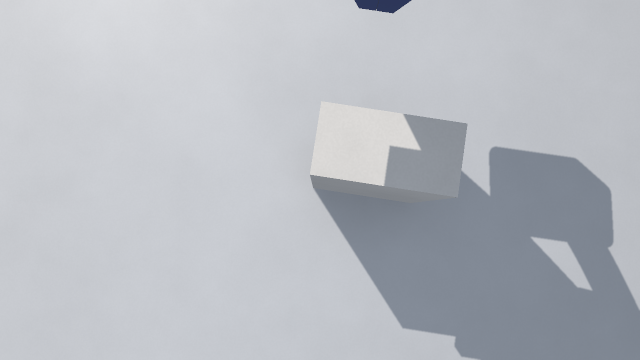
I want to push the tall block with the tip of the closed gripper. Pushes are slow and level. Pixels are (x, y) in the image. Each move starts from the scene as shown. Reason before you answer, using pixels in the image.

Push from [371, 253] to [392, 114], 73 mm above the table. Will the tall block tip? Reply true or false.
Center of mass: [374, 162]
The push is 73 mm up, and the edge of the base is 12 mm past the center of mass.
Tipping takes table friction over about 0.2, and most tables have more.
Answer: true

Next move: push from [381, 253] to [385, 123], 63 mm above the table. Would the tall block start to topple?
Center of mass: [374, 162]
The push is 63 mm up, and the edge of the base is 13 mm past the center of mass.
Tipping takes table friction over about 0.2, and most tables have more.
Answer: Yes
